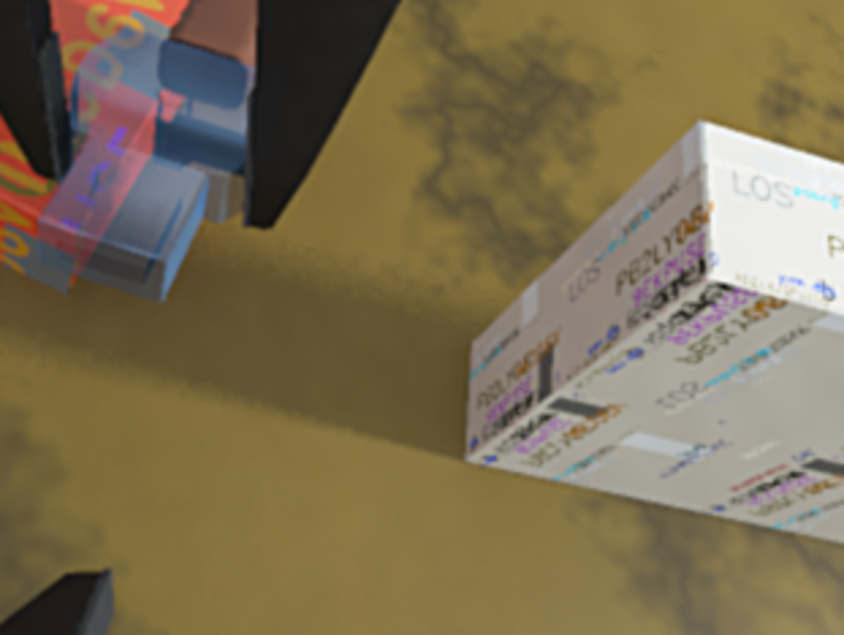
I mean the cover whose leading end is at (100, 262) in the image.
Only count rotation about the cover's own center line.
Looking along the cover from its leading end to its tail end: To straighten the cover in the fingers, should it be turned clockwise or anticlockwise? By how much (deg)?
6.1° anticlockwise
